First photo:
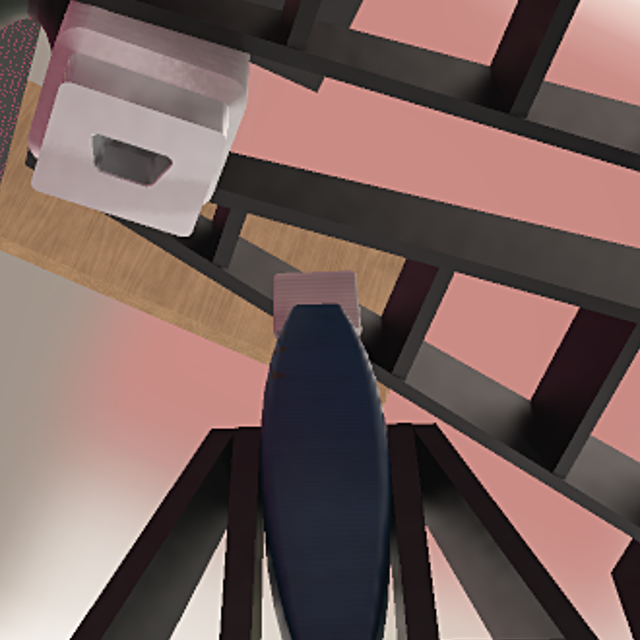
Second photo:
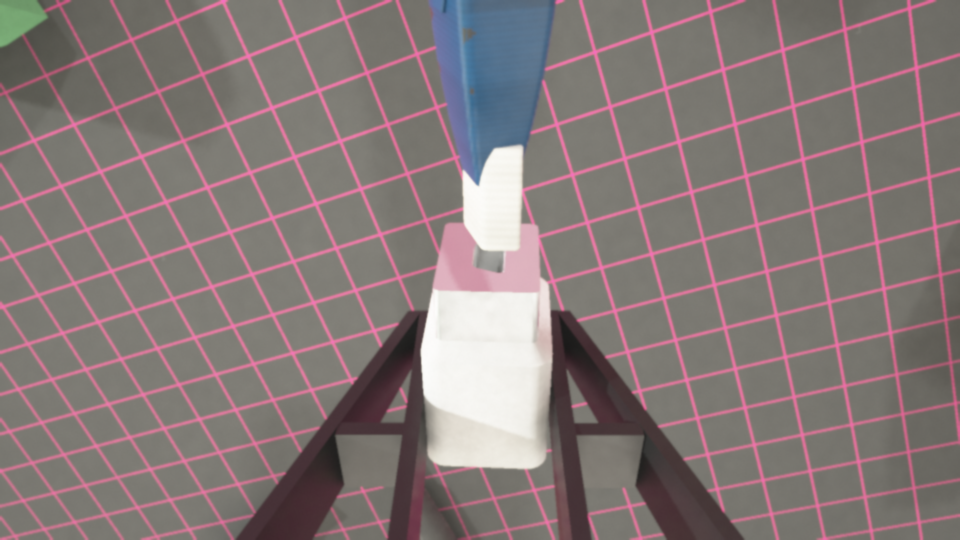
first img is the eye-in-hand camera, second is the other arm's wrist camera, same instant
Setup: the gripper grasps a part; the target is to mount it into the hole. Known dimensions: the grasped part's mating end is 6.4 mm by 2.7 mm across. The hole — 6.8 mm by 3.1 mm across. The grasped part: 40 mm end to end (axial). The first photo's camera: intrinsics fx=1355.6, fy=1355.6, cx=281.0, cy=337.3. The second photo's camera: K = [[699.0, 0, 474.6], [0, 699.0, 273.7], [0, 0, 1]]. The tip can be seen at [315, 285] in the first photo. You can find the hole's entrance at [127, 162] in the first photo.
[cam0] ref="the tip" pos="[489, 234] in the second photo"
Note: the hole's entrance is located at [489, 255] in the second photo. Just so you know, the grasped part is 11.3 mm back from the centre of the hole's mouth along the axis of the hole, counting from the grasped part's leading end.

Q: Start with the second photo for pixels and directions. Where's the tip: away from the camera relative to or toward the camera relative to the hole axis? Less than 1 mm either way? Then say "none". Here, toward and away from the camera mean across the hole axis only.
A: Toward
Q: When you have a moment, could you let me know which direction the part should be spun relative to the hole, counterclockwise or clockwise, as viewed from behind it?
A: Clockwise
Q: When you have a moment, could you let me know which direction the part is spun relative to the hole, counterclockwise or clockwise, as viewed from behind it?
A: Counterclockwise
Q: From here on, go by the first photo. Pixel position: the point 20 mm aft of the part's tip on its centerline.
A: [323, 449]
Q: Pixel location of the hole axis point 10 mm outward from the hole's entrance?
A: [115, 221]
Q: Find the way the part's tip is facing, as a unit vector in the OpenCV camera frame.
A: [-0.01, -0.57, 0.82]
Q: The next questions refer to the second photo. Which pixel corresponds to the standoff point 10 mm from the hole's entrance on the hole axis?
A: [489, 165]
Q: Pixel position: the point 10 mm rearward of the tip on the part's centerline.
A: [489, 106]
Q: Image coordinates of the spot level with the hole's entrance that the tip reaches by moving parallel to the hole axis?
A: [489, 350]
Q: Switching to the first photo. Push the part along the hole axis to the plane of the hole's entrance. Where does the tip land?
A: [312, 215]
